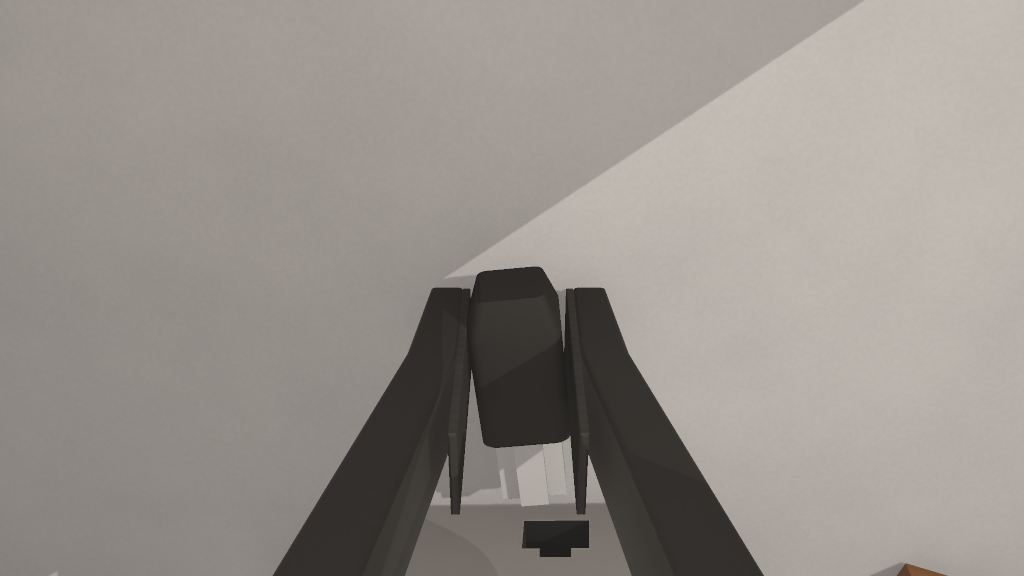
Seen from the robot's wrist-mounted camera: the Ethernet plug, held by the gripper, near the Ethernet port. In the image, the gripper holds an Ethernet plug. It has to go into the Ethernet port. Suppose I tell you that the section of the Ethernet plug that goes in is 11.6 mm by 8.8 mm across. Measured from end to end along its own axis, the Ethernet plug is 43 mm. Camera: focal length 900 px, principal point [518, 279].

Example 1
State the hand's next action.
Swing the Ethernet plug's tail end 2° away from the viewer, pivoting on its leading end. Twist it 3° clockwise, as seen from its tail end. Shift the Ethernet plug 3 mm to the right and 3 mm toward the viewer. Then guide it straight in.
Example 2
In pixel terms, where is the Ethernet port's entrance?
[555, 534]
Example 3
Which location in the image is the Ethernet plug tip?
[534, 485]
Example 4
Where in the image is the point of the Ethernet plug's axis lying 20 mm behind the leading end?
[524, 398]
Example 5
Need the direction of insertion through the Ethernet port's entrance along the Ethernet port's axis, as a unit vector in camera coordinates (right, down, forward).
[0.07, 0.89, 0.45]
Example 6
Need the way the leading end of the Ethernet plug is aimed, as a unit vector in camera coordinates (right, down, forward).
[0.10, 0.87, 0.49]
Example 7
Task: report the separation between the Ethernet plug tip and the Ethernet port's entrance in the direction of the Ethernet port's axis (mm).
10
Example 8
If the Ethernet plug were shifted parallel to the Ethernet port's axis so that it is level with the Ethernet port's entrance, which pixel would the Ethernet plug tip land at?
[538, 524]
